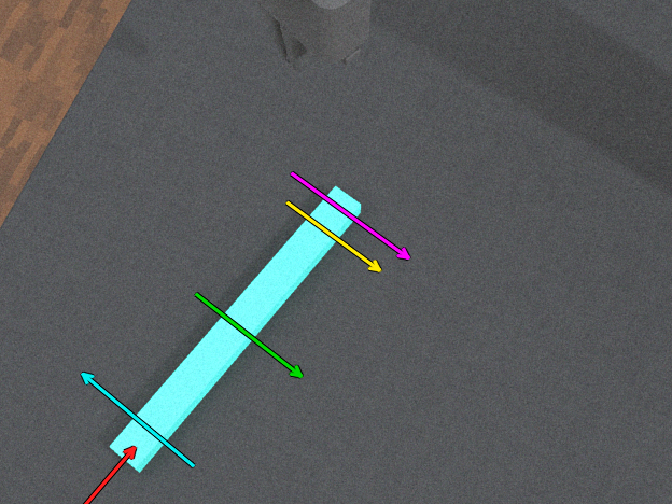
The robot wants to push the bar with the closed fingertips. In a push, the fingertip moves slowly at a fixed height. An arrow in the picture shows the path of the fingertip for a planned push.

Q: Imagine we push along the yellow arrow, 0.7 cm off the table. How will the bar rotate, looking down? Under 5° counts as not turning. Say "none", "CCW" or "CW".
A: CW

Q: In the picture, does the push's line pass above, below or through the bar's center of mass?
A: Above it

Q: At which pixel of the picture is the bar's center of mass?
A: (241, 323)

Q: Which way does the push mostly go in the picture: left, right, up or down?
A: right

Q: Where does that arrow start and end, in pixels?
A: From (287, 203) to (379, 270)
